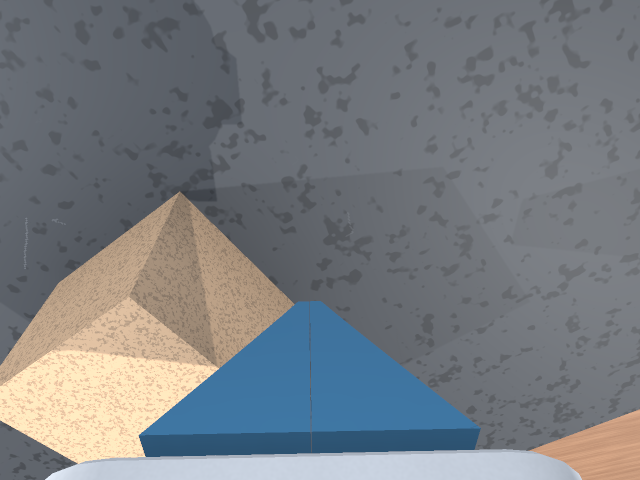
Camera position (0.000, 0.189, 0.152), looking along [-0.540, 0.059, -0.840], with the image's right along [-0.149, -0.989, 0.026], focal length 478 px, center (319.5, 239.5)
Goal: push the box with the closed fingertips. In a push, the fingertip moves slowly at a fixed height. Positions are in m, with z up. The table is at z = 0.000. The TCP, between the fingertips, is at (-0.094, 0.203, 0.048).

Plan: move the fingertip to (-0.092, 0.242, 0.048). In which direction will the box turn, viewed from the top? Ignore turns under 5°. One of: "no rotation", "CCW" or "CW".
CCW

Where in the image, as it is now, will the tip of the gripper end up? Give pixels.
(180, 335)

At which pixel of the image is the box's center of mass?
(161, 346)
